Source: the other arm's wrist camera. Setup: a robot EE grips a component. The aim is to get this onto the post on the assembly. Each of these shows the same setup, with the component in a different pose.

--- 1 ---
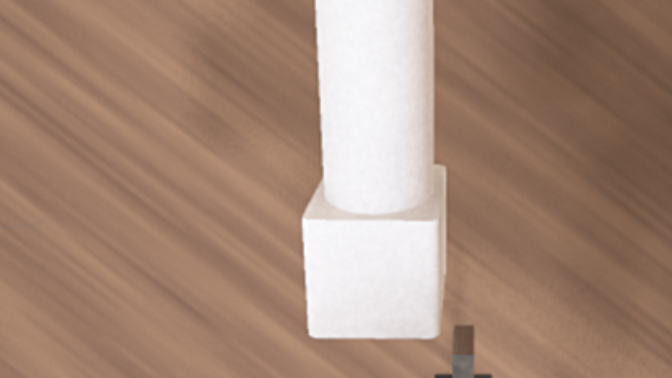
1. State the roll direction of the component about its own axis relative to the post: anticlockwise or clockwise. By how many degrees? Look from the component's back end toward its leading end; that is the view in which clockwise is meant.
0°
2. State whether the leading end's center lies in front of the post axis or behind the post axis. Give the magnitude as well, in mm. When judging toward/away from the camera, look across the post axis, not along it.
2.5 mm behind
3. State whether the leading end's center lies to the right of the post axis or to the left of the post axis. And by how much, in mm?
9.3 mm left
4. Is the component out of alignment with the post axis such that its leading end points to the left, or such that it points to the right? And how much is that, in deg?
0°
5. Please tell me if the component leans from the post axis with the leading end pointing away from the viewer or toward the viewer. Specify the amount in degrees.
0°

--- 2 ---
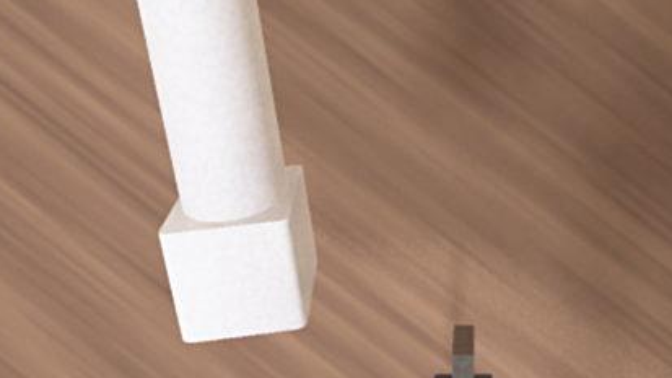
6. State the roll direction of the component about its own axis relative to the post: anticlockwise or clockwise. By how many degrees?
6° anticlockwise
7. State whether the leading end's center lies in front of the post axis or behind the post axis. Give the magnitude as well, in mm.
11.9 mm behind
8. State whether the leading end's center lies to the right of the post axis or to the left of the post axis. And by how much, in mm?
24.2 mm left
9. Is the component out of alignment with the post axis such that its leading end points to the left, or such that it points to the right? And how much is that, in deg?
6° right
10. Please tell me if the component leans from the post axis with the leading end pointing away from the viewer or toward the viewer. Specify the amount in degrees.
1° away

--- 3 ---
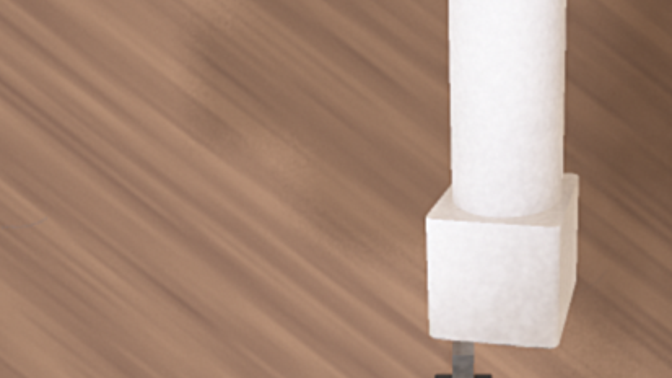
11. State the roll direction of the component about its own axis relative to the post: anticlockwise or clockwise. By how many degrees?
12° clockwise
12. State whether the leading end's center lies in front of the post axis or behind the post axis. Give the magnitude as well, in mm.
0.3 mm behind
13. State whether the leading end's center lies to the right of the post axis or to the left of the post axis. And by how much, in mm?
5.0 mm right
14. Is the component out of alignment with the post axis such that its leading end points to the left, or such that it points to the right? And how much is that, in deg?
1° right
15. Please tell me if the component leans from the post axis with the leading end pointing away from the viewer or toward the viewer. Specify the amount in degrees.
2° toward

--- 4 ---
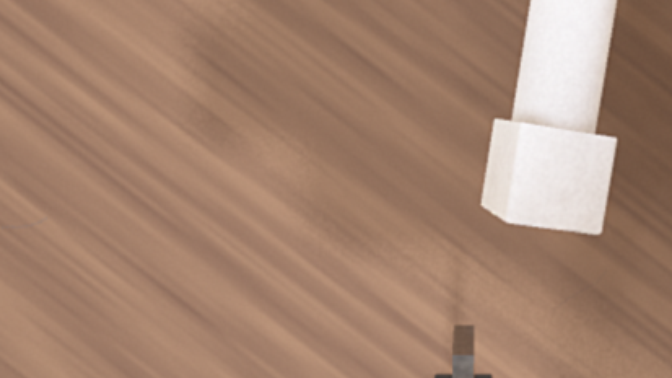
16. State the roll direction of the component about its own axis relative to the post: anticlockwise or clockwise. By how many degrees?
10° anticlockwise
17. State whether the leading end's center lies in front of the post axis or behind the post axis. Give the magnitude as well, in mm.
29.8 mm behind
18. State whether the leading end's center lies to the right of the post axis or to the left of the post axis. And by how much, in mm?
9.2 mm right
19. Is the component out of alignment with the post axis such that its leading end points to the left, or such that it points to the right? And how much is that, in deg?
8° left
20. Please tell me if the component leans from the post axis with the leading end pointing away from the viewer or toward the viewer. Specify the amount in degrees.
15° toward

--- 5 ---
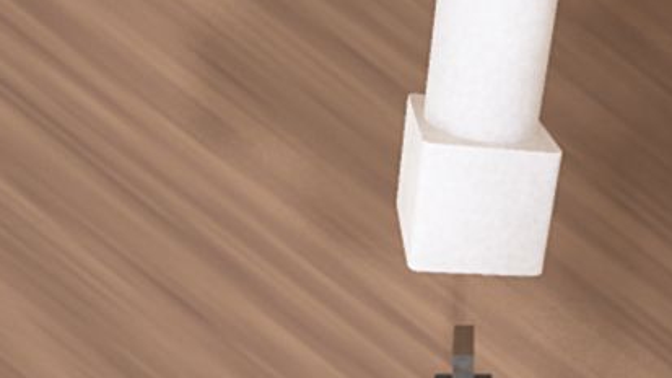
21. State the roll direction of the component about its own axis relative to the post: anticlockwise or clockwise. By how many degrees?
9° anticlockwise
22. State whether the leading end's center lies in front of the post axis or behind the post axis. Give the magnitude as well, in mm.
0.0 mm
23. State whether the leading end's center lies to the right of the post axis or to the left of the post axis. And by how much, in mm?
0.0 mm
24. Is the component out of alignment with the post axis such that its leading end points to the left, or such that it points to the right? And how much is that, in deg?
7° left
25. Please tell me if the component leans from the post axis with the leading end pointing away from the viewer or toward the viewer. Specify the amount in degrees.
0°

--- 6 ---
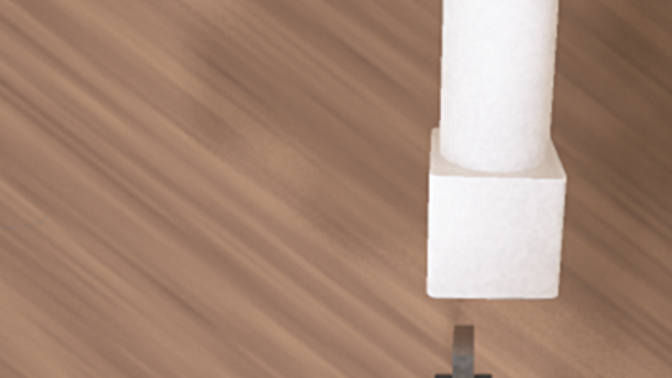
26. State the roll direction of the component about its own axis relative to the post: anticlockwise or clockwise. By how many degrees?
2° anticlockwise
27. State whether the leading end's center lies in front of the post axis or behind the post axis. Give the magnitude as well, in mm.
2.4 mm behind
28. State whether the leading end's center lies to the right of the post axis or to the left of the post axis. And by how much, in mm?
2.8 mm right
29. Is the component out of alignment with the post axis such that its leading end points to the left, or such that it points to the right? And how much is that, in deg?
2° left
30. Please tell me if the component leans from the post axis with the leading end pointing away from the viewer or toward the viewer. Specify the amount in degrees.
0°
